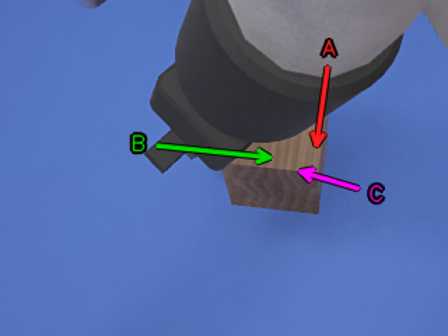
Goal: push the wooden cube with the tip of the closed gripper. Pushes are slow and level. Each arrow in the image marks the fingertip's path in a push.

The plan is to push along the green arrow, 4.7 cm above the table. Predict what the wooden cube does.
It slides, and turns counterclockwise by about 40° (seen from above).
